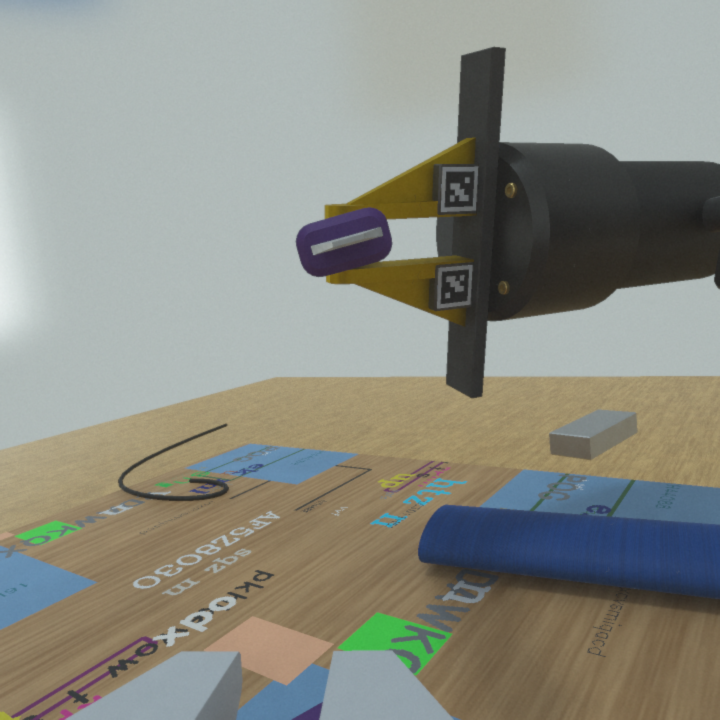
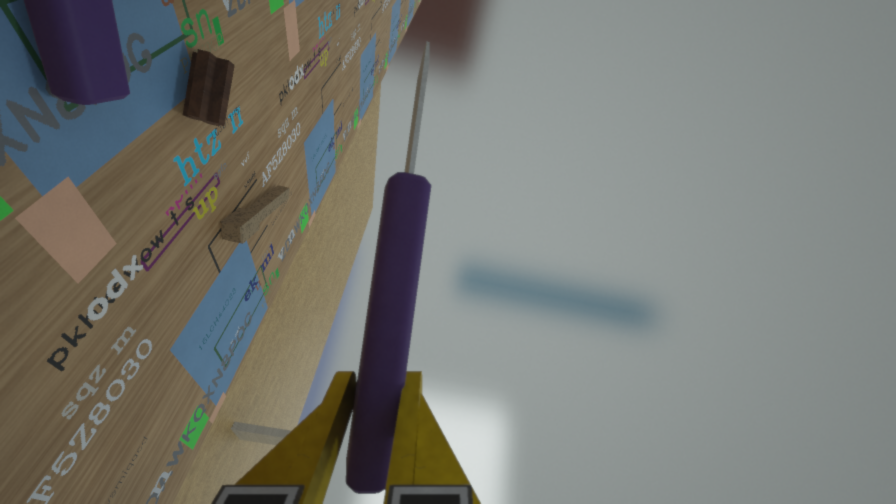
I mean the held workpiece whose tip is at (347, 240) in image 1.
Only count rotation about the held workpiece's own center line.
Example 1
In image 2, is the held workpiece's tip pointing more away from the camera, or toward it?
away
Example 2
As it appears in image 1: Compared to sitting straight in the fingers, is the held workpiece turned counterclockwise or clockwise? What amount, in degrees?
15 deg counterclockwise
